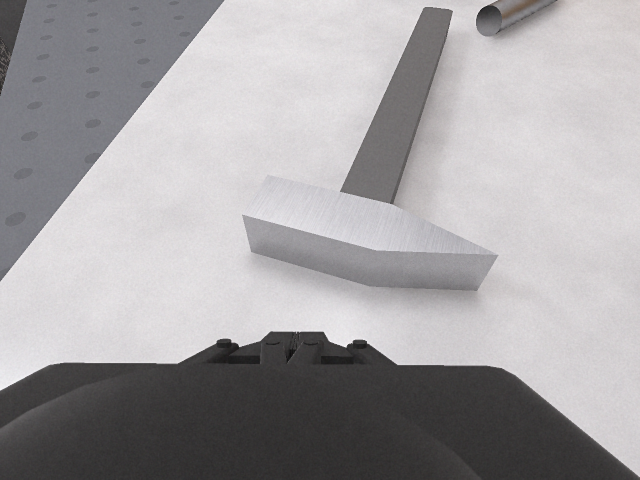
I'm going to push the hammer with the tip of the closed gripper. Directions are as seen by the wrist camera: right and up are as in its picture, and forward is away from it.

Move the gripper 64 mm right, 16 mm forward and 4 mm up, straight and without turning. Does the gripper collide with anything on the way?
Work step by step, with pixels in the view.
Path of the gripper's tip: (296, 346) to (454, 326)
Height above the table: 20 mm to 10 mm
Nothing is in the way.
Answer: No.
